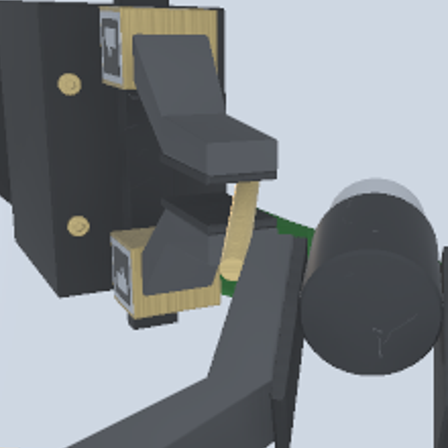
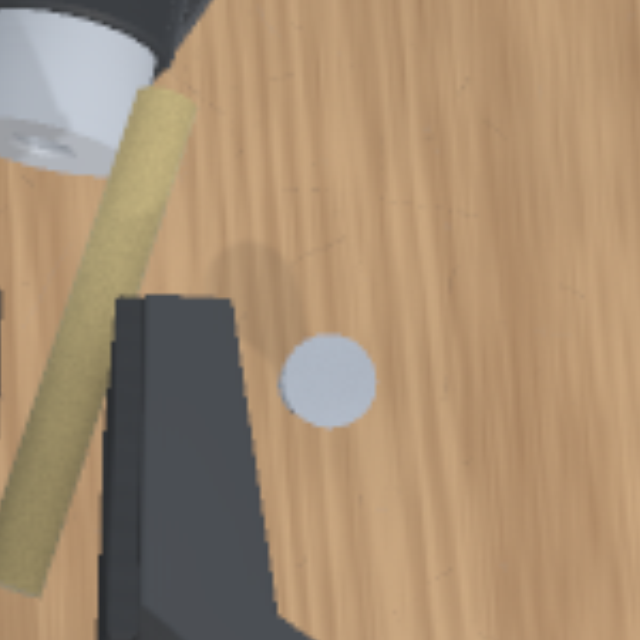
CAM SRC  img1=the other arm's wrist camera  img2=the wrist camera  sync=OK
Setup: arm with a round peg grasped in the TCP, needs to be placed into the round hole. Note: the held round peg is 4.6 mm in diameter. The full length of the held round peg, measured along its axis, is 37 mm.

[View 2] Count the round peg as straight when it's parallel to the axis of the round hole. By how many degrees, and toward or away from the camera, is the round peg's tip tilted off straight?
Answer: 5 degrees, away from the camera.
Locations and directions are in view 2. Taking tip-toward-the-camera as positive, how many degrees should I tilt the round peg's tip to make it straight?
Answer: 5 degrees
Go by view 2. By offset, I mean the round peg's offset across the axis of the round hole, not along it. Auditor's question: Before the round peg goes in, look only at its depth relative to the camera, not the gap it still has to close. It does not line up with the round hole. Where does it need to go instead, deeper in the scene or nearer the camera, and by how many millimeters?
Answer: Deeper in the scene, 24.1 mm
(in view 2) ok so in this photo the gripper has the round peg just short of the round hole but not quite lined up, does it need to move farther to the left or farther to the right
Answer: farther to the left
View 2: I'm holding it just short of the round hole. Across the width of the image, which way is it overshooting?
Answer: To the right.
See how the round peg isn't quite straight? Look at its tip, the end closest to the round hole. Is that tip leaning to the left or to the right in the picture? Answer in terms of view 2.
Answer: Right
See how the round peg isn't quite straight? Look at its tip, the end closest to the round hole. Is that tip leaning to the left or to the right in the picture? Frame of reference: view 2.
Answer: Right
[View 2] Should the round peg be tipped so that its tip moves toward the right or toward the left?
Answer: Its tip should move toward the left.
